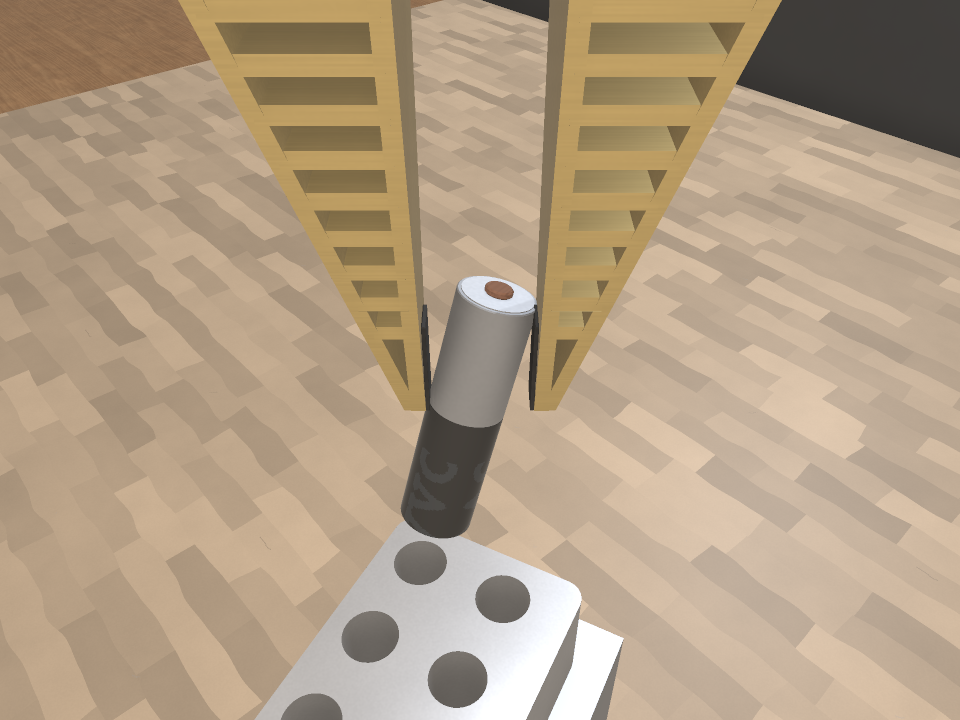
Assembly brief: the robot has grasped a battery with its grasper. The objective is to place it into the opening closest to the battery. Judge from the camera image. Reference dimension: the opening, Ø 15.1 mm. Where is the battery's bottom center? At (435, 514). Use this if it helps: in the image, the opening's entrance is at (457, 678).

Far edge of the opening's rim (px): (456, 651)
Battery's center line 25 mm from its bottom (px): (464, 413)
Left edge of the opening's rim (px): (427, 680)
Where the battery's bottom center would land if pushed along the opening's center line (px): (444, 678)
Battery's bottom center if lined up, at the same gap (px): (451, 514)

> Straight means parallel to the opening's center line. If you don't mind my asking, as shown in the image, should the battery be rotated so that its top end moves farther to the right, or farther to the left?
Its top end should move 14° farther to the left.

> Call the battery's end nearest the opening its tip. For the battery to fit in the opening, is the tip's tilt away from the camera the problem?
No
